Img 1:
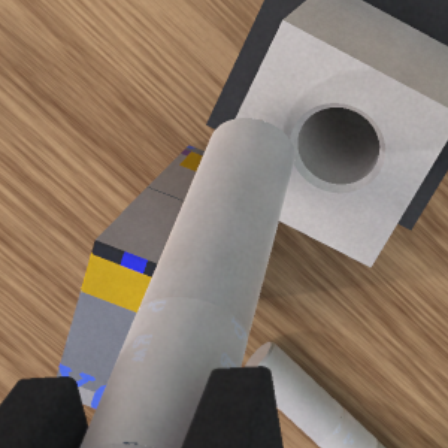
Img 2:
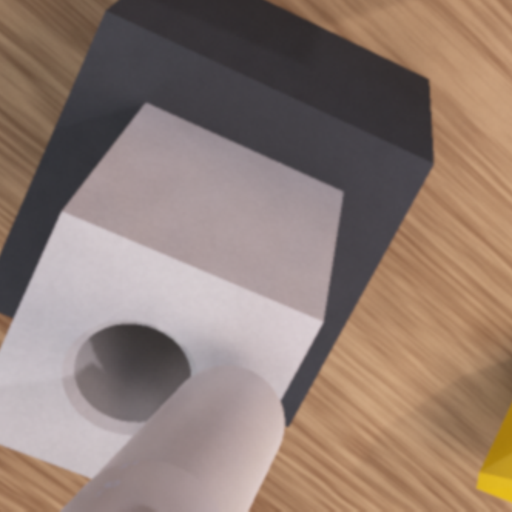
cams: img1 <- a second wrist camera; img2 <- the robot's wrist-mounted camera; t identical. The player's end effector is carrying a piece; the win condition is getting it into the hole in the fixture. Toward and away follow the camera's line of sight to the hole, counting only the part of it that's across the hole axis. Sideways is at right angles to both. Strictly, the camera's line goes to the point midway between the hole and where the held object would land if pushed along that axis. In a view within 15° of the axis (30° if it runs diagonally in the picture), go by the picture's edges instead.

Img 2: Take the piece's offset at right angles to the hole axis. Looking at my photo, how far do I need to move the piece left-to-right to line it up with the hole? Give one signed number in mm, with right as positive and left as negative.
-15.3 mm
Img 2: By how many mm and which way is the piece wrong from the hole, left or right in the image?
15.3 mm right
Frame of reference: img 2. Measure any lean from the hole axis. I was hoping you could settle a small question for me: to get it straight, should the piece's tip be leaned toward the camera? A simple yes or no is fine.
Yes
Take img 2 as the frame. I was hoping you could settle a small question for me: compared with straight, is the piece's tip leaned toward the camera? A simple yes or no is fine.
No
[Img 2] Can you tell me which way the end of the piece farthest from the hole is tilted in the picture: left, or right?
Left
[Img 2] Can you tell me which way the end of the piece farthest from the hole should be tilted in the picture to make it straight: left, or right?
Right
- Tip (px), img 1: (253, 147)
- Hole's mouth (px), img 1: (337, 149)
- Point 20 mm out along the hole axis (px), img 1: (318, 191)
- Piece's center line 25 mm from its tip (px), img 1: (220, 246)
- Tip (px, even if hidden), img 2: (227, 421)
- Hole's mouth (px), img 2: (130, 379)
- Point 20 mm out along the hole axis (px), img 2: (91, 466)
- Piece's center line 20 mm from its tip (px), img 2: (193, 469)
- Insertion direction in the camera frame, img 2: [-0.06, -0.32, 0.95]
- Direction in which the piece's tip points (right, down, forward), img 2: [-0.03, 0.01, 1.00]
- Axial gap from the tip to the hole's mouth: 7.3 mm
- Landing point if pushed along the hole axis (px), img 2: (235, 391)
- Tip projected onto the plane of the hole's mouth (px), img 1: (263, 134)
